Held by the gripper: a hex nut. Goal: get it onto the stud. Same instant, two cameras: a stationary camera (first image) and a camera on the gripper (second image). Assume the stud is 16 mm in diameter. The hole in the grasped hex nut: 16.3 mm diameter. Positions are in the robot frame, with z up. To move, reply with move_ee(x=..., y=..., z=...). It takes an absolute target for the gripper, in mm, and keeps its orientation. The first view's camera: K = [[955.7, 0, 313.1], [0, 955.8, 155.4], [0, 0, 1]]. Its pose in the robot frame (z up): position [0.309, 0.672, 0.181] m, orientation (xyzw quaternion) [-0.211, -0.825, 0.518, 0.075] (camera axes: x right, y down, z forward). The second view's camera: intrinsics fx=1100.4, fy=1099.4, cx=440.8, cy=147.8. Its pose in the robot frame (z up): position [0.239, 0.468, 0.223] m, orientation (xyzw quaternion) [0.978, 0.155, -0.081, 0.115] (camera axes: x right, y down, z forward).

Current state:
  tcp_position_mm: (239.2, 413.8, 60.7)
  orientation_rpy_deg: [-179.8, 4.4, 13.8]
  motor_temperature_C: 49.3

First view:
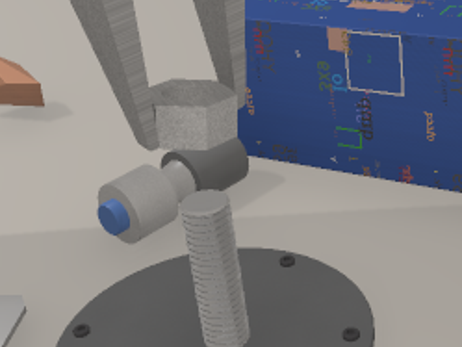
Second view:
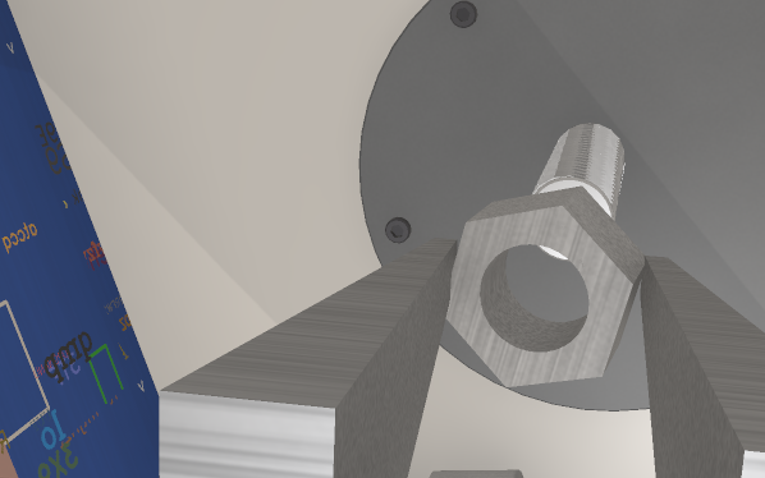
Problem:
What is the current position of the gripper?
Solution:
(239.2, 413.8, 60.7)
